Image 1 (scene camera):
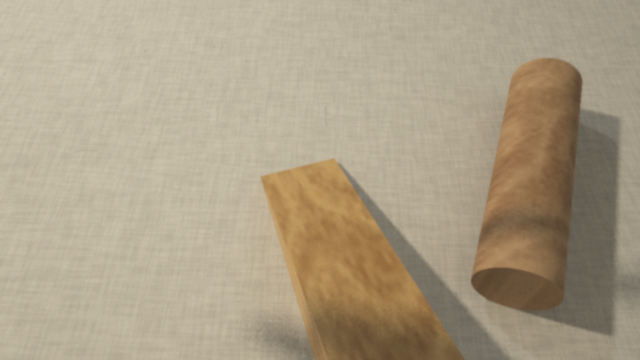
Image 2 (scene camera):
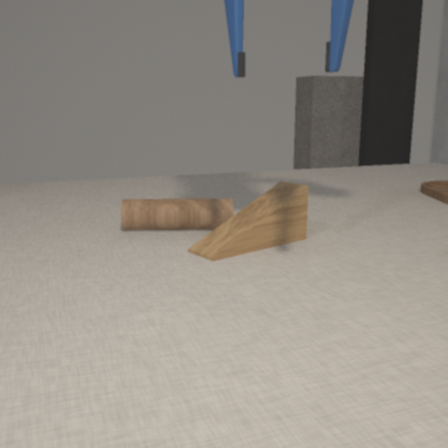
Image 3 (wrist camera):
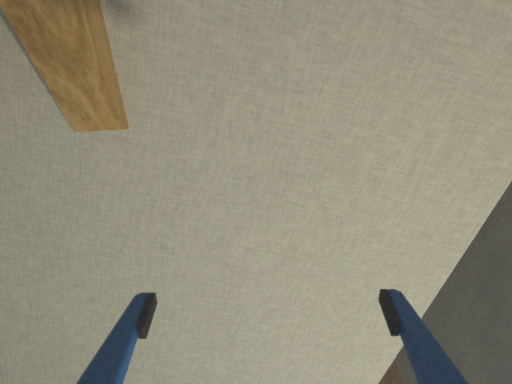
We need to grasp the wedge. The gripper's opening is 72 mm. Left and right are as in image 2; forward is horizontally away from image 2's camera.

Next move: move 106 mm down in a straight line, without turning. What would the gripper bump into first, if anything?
Nothing
